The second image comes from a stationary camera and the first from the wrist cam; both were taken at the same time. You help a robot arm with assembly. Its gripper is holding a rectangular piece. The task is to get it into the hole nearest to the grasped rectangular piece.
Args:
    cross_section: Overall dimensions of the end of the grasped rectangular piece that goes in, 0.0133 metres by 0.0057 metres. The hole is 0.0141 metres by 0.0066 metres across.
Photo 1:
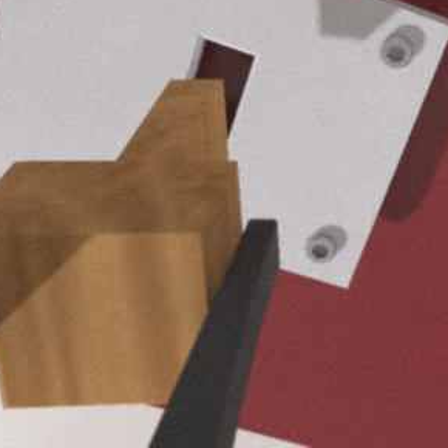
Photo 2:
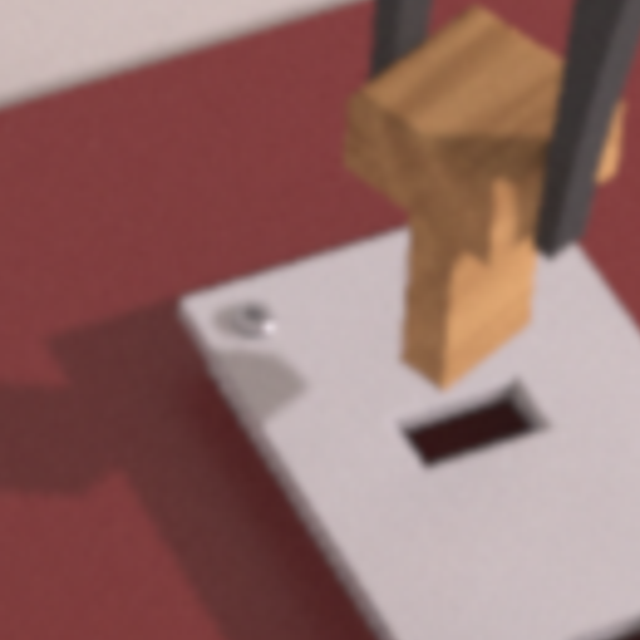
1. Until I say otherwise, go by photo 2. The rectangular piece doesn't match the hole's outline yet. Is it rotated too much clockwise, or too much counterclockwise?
It's rotated too much counterclockwise.
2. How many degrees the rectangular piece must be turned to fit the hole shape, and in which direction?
19° clockwise
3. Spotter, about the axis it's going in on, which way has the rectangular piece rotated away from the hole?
Counterclockwise
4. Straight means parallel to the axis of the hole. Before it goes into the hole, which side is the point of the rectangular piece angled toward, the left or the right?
It's angled toward the right.
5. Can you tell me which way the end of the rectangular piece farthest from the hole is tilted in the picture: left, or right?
Left
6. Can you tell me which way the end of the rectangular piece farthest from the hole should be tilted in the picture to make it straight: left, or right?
Right
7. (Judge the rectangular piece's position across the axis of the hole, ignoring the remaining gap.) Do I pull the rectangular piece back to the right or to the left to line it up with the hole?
right
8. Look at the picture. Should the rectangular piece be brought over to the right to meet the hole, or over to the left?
right
